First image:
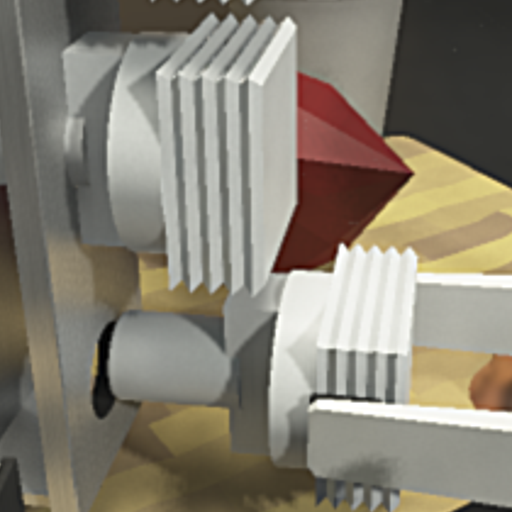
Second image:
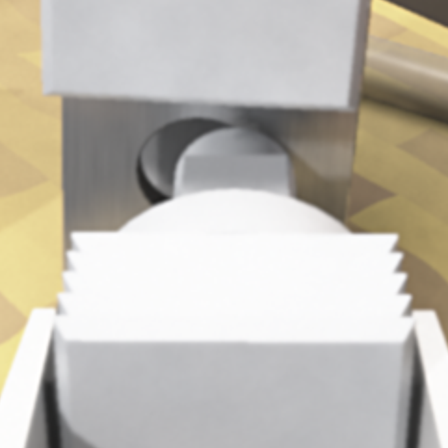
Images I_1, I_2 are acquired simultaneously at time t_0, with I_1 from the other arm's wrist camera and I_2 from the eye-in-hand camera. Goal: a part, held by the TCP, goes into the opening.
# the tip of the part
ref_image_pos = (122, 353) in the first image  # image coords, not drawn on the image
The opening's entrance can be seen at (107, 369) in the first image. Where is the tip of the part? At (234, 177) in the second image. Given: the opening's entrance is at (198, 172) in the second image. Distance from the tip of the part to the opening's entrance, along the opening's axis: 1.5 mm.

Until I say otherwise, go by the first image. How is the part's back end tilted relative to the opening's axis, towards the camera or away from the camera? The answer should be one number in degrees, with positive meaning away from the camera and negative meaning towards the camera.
0
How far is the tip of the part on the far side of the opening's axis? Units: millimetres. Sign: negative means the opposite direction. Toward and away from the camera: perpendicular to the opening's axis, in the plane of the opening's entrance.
+5
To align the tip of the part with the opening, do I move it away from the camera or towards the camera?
towards
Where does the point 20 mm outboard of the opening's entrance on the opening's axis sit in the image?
(197, 377)
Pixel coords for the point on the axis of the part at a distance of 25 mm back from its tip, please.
(232, 362)
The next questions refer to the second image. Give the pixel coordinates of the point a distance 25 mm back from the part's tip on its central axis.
(234, 267)
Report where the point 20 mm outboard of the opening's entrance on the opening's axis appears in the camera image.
(194, 241)
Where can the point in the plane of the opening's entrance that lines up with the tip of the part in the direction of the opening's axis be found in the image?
(234, 172)
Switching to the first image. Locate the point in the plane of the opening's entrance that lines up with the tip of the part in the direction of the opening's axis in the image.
(116, 353)
